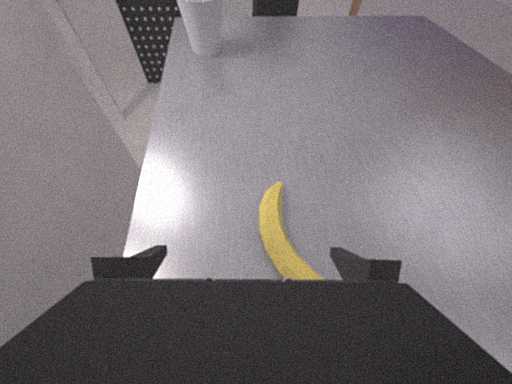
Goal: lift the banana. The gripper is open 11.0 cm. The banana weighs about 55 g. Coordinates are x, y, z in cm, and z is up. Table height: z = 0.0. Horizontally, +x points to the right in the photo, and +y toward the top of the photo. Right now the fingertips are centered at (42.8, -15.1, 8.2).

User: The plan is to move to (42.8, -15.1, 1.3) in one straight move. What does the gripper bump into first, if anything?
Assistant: The banana

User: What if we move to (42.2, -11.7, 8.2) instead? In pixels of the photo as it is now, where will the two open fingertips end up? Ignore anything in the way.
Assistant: (168, 204) and (312, 207)

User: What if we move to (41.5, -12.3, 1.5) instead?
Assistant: (181, 244) and (290, 245)

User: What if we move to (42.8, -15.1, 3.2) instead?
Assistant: (185, 268) and (311, 269)

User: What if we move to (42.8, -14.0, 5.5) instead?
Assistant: (181, 247) and (316, 248)

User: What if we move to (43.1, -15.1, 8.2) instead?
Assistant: (170, 249) and (333, 251)

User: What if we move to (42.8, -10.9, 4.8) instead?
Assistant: (189, 216) and (309, 218)

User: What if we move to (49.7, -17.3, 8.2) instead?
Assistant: (271, 284) and (443, 285)

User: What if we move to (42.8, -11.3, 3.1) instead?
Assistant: (192, 227) and (305, 229)
